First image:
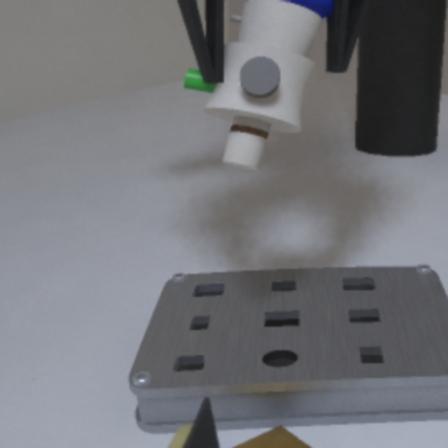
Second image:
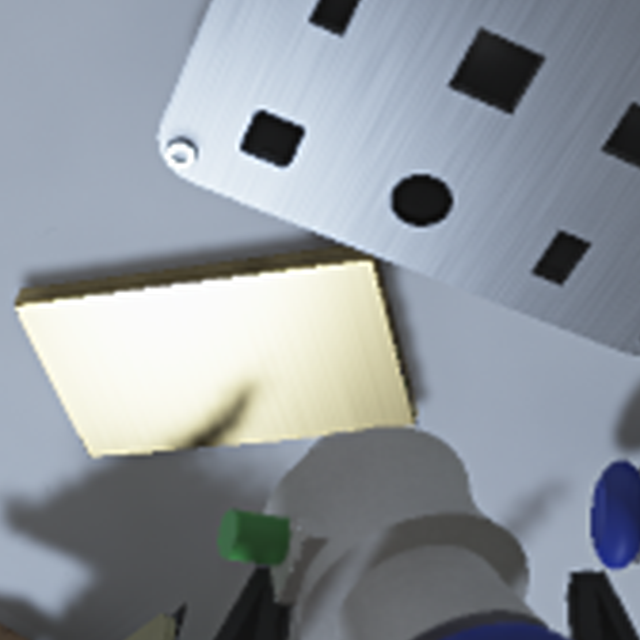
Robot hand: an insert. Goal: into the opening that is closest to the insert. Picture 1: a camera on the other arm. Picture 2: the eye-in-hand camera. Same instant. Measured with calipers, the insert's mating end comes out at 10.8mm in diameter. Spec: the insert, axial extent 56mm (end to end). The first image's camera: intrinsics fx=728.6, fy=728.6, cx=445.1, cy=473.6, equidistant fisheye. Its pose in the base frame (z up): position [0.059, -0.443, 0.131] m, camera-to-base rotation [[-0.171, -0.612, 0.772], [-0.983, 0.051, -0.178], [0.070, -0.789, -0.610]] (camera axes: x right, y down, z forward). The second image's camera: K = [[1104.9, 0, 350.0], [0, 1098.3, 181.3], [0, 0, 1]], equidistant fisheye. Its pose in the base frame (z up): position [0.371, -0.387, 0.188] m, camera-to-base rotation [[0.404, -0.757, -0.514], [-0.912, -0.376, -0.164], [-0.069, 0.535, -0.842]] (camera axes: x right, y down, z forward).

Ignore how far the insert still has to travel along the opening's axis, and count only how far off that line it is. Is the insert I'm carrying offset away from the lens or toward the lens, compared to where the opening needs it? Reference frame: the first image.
It's offset toward the lens.
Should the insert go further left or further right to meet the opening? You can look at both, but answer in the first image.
right
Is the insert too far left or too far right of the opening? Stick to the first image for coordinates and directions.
left
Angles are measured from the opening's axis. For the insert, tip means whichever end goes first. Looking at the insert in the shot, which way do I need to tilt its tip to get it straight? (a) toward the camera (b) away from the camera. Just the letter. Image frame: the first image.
b
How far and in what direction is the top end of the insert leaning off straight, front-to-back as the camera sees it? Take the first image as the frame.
19° away from the camera
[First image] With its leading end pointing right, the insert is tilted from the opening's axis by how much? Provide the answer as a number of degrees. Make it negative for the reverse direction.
-15
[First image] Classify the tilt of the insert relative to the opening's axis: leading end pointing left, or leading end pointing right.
Left
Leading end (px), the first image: x=240, y=165
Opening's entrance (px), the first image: x=280, y=358
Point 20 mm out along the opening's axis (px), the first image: x=277, y=302
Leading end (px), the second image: x=338, y=461
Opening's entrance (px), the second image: x=421, y=200
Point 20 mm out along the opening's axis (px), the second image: x=419, y=265
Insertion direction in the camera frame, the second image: [0.07, -0.53, 0.84]
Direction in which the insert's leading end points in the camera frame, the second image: [-0.29, -0.33, 0.90]
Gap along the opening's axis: 65.4 mm
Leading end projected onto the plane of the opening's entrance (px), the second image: x=366, y=204
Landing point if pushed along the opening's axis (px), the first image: x=252, y=367
